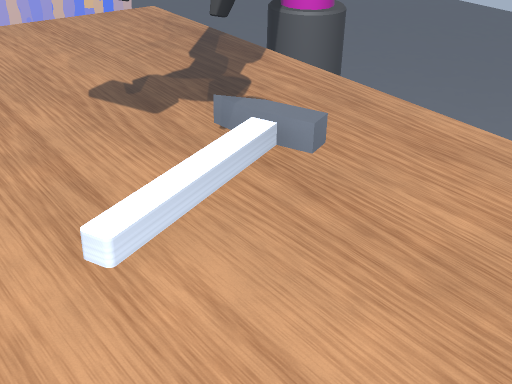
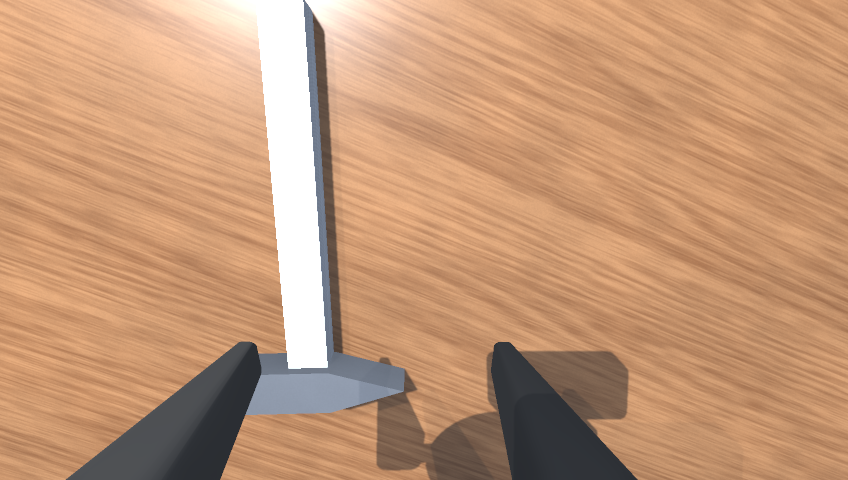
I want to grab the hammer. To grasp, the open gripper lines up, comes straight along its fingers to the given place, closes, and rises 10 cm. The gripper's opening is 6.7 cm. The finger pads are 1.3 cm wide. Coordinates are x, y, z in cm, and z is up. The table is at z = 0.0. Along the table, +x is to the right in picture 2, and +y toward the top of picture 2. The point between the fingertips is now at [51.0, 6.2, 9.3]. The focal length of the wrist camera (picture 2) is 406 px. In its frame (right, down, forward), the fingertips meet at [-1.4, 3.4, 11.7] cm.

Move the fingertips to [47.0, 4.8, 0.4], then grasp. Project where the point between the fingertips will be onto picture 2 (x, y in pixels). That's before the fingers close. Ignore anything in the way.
[314, 298]

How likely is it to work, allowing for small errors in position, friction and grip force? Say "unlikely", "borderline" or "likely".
likely

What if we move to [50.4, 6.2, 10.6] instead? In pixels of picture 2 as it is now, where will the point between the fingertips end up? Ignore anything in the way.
[347, 382]

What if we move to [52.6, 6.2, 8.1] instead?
[429, 338]

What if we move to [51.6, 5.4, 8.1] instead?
[400, 363]

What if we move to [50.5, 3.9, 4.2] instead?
[375, 348]

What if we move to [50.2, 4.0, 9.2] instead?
[351, 424]

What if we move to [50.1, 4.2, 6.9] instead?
[358, 375]

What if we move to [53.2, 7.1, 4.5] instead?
[442, 277]
